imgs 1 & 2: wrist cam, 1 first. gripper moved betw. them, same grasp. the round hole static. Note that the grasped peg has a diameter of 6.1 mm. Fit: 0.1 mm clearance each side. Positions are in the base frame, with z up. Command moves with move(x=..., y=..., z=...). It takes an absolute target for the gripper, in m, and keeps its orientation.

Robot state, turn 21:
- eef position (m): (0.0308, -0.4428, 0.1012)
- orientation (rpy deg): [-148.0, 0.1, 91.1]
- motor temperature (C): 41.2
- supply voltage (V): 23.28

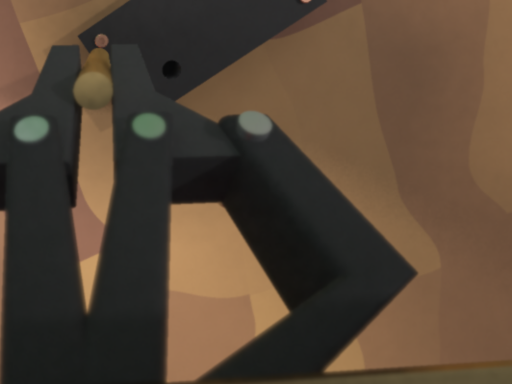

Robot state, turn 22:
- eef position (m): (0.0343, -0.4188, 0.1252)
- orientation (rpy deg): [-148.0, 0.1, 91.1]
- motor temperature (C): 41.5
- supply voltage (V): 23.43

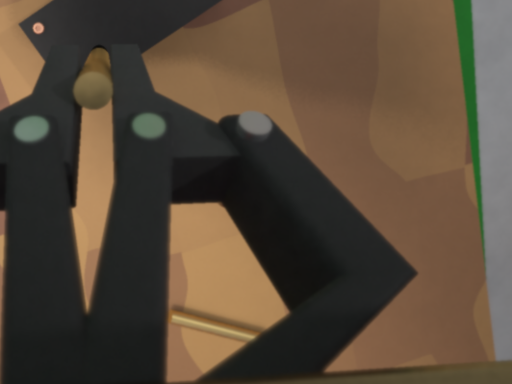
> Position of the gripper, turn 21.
(0.0308, -0.4428, 0.1012)
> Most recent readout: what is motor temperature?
41.5 C
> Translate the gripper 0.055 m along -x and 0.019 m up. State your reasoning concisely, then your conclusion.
Now at (0.0343, -0.4188, 0.1252)
Move by (-0.0550, 0.0000, 0.0190)
x: 0.0343 - 0.0550 = -0.0207
y: -0.4188 + 0.0000 = -0.4188
z: 0.1252 + 0.0190 = 0.1442
So: move(x=-0.0207, y=-0.4188, z=0.1442)
